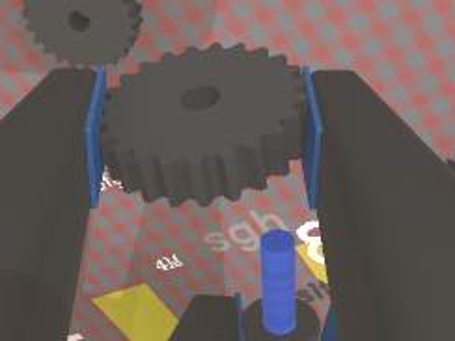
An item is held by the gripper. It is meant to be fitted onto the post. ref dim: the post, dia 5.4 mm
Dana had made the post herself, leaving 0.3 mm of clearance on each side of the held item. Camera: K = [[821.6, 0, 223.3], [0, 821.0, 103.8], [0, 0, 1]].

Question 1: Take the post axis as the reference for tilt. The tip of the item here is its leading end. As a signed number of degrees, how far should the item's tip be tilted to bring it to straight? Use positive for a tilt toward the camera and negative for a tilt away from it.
+2°
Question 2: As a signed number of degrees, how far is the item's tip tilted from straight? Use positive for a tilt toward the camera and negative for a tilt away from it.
-2°
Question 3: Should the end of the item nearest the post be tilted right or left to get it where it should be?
left
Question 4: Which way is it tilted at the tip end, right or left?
right
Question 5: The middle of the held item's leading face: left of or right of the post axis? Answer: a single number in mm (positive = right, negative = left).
-9.5
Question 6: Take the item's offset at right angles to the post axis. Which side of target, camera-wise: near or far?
Far.
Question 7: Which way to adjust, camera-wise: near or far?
Near.
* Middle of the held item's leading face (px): [207, 138]
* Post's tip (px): [277, 240]
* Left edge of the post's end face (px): [259, 241]
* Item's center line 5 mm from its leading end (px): [202, 109]
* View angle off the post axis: 48°
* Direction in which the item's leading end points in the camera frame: [0.15, 0.82, 0.55]
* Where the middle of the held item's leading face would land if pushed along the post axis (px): [215, 230]
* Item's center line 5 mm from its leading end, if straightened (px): [205, 108]
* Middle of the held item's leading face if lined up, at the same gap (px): [274, 147]
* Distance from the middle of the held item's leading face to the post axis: 10.0 mm
